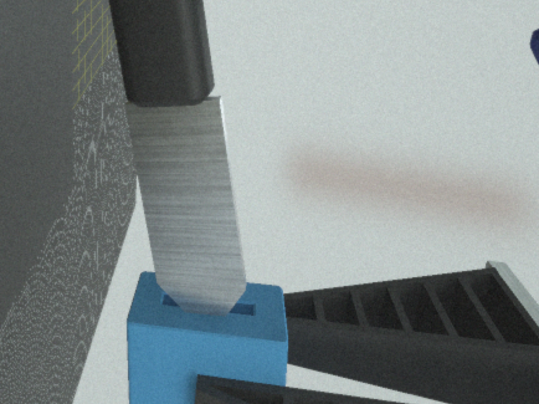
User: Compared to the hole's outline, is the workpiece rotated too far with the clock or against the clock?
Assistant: with

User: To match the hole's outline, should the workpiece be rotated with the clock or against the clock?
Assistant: against

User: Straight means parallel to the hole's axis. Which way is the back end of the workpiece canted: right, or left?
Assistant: It's canted left.

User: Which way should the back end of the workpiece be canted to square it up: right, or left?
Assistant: It should be canted right.

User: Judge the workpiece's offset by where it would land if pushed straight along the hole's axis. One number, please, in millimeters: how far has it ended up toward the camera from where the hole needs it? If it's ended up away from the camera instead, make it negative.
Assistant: +3.9 mm

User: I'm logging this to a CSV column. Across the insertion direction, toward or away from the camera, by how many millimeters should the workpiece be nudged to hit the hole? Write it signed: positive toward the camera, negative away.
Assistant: -3.9

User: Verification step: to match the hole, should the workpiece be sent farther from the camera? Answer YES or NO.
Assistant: YES
